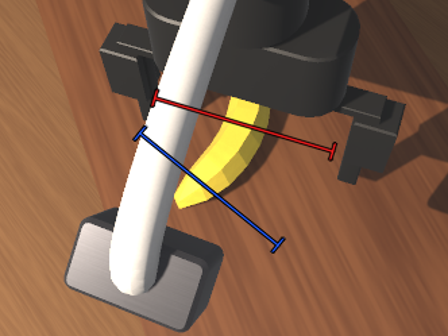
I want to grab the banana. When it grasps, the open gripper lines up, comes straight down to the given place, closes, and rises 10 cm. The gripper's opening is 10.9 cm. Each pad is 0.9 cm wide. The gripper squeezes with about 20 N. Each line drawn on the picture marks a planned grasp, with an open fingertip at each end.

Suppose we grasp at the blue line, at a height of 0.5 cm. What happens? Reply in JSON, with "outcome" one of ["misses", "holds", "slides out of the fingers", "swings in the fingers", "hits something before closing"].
{"outcome": "holds"}
